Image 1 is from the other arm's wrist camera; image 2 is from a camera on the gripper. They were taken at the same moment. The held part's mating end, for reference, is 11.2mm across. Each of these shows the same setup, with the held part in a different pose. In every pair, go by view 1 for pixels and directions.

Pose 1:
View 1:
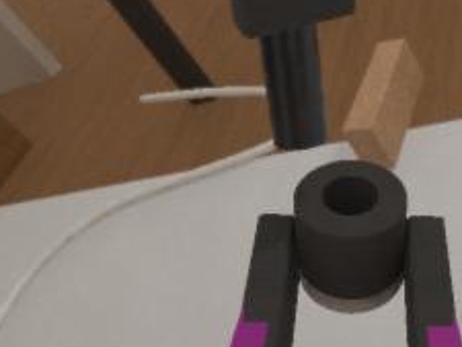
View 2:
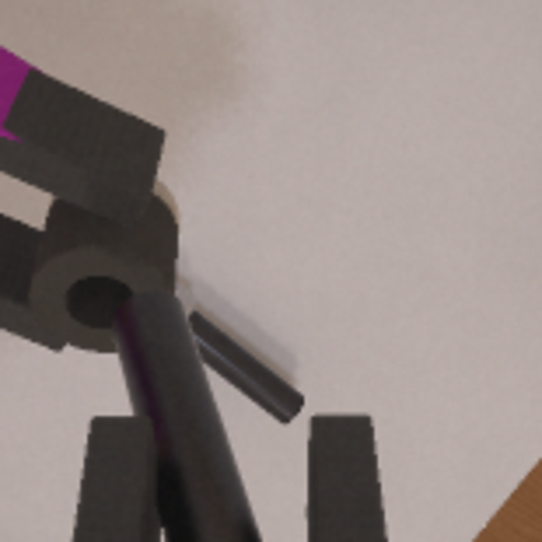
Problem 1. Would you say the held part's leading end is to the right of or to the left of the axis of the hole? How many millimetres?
9 mm left
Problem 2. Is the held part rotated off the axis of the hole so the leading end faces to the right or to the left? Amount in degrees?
3.8 degrees right
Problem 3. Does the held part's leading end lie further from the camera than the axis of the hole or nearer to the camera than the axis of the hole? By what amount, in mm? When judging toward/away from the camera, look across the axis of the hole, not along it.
6 mm further
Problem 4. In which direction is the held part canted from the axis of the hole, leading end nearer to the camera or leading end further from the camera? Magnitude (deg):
15.6 degrees nearer
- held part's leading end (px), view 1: [301, 139]
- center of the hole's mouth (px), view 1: [350, 195]
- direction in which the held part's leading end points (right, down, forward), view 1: [0.10, 0.95, 0.30]

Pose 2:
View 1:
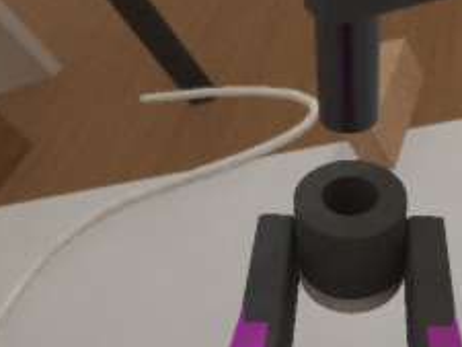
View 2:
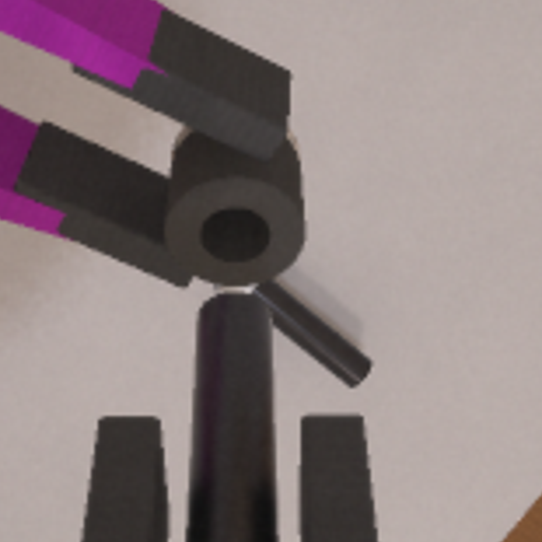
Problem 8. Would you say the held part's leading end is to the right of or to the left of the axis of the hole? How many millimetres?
0 mm
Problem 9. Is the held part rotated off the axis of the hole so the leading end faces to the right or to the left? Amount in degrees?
0.0 degrees
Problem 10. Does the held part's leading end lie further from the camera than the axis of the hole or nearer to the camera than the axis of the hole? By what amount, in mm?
0 mm
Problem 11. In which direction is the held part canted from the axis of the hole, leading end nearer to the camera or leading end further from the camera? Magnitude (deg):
0.0 degrees
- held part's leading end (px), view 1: [348, 115]
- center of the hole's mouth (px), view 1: [350, 195]
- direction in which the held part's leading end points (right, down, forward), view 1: [0.02, 0.84, 0.55]

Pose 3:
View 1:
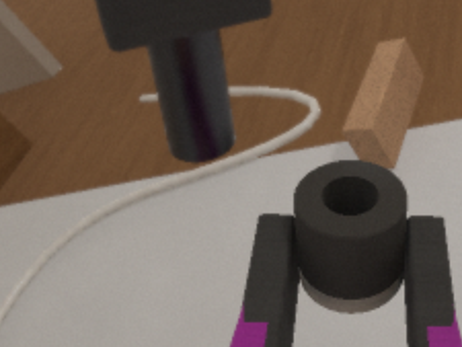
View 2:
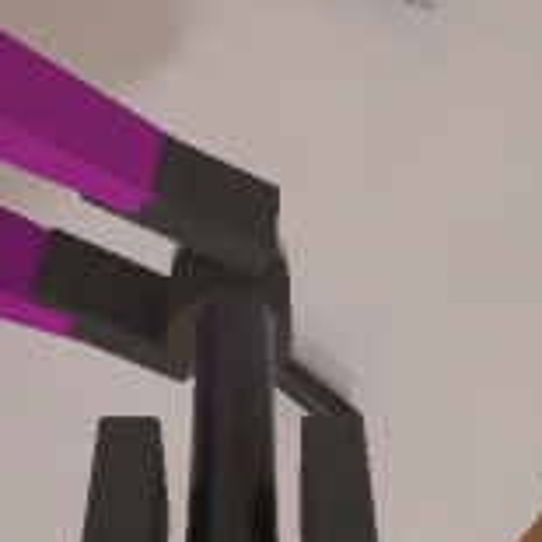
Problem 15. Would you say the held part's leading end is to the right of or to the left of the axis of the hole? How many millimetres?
26 mm left
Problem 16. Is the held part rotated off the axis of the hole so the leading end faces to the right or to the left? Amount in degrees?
0.0 degrees
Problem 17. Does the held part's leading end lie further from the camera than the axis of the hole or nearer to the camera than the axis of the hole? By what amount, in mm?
7 mm nearer
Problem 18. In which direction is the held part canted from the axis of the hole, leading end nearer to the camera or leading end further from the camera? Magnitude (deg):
0.0 degrees
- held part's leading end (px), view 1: [202, 141]
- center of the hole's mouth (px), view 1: [350, 195]
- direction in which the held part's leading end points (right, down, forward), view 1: [0.02, 0.84, 0.55]

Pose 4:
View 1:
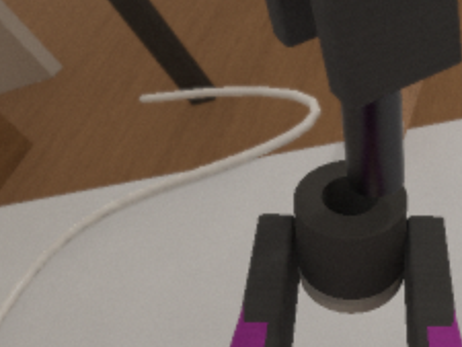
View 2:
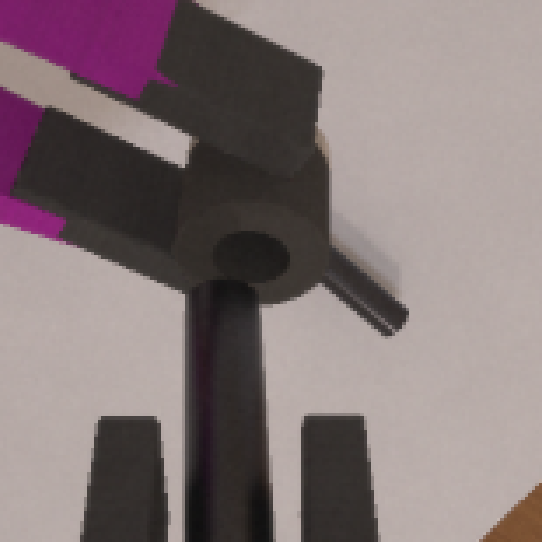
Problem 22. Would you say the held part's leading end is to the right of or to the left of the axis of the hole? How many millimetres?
5 mm right
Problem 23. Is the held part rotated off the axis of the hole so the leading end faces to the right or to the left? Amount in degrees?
3.4 degrees right
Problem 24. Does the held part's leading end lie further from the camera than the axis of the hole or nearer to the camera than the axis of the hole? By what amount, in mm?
2 mm nearer
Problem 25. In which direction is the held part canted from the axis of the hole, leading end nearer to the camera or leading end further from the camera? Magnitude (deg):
4.6 degrees nearer
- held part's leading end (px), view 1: [376, 179]
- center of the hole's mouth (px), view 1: [350, 195]
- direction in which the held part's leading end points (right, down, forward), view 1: [0.08, 0.88, 0.47]

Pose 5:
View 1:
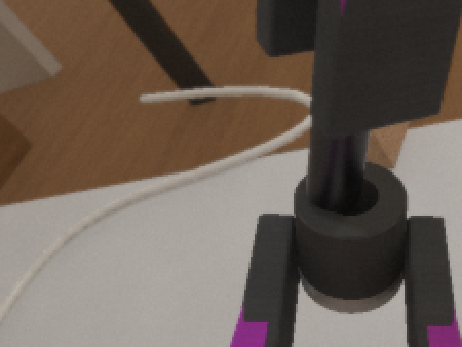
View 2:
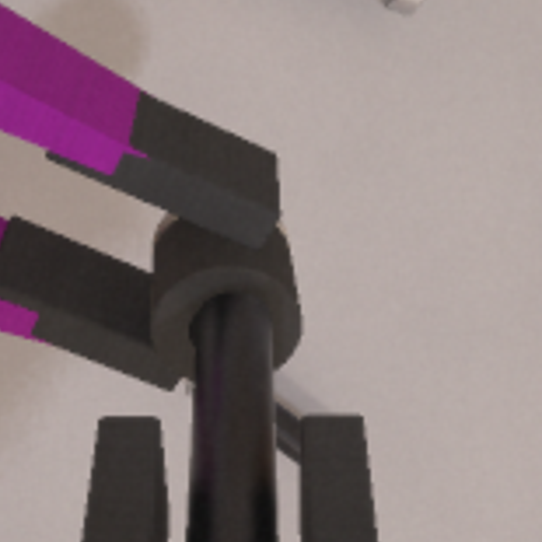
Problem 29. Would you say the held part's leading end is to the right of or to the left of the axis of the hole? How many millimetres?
3 mm left
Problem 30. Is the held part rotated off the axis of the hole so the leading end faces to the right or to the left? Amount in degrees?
6.5 degrees left
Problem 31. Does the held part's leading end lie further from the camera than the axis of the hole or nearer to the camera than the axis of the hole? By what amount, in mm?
0 mm
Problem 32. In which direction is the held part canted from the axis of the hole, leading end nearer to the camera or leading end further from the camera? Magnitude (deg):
0.9 degrees further
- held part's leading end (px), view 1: [333, 191]
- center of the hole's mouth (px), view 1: [350, 195]
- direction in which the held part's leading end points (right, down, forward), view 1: [-0.09, 0.83, 0.56]

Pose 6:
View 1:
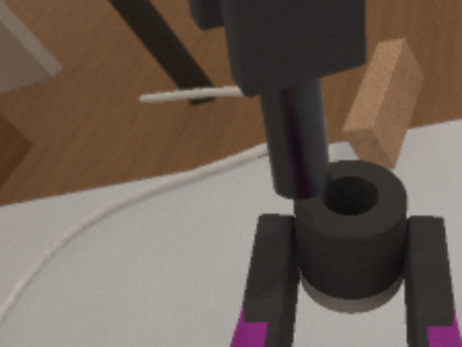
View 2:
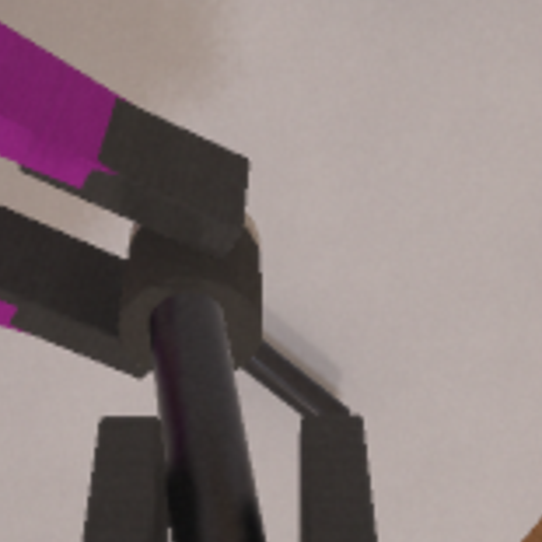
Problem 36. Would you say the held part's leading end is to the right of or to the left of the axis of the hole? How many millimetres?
9 mm left
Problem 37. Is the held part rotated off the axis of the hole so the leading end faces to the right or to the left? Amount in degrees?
3.2 degrees right
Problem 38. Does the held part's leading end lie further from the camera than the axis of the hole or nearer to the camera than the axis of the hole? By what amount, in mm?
4 mm nearer
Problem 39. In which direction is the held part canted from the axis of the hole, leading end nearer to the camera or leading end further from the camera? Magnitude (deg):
7.8 degrees nearer
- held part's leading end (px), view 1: [302, 182]
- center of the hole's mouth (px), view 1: [350, 195]
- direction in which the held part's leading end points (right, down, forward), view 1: [0.09, 0.90, 0.43]
